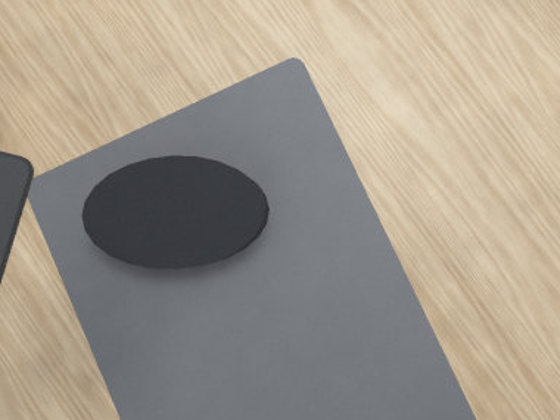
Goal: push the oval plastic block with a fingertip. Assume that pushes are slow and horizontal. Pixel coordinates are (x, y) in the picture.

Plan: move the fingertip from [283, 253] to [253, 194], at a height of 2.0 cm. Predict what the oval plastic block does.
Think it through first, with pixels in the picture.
In the picture, it goes mostly up.
The center of mass is at [178, 212].
The push's line passes right of the center of mass.
Pushing up, right of the center of mass, turns it counterclockwise.
Answer: It slides, and turns counterclockwise by about 20° (seen from above).
